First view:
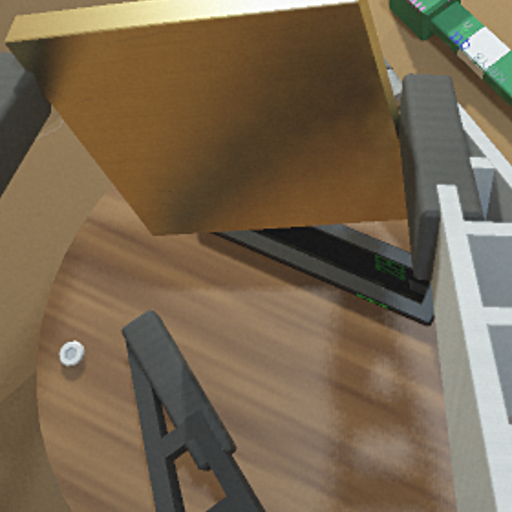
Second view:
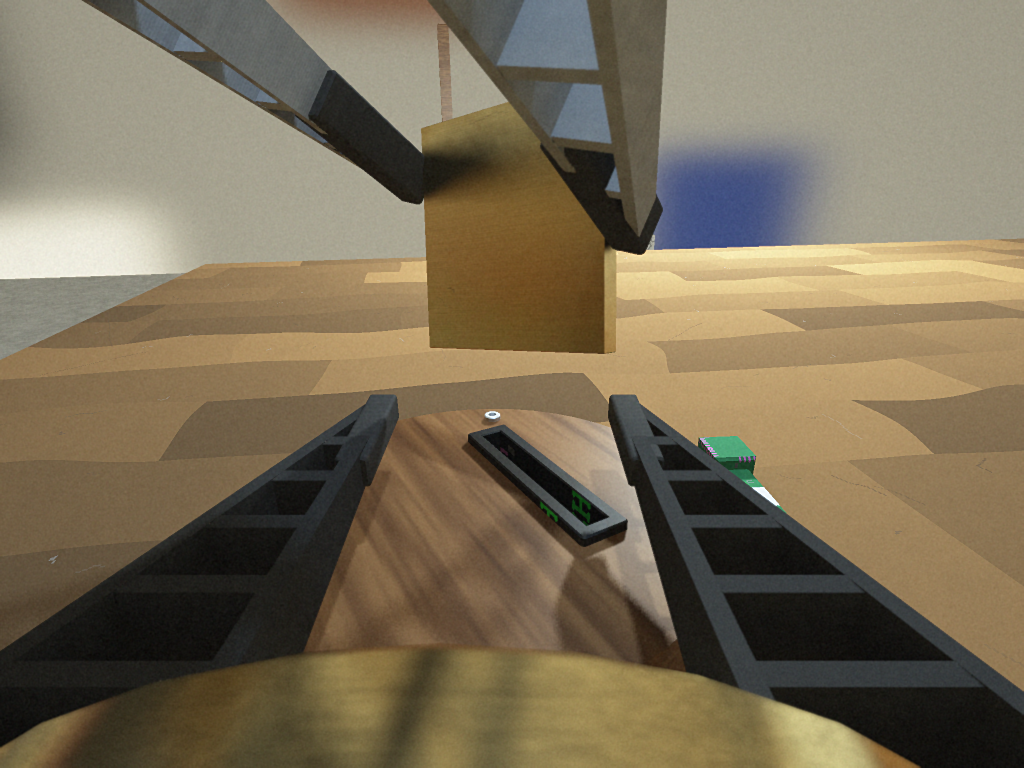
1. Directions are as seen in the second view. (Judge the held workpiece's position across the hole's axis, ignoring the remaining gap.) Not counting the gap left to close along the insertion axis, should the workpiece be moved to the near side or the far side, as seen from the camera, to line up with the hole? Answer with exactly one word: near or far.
far

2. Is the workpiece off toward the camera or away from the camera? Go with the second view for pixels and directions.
toward the camera

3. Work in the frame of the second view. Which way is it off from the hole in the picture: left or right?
Left

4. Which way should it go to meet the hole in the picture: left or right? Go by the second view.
Right

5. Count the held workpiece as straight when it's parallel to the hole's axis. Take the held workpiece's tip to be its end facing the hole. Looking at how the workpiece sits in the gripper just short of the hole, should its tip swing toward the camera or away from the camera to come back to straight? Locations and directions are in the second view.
Its tip should swing 14° away from the camera.

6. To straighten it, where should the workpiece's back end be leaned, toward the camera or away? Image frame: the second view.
It should be leaned toward the camera.
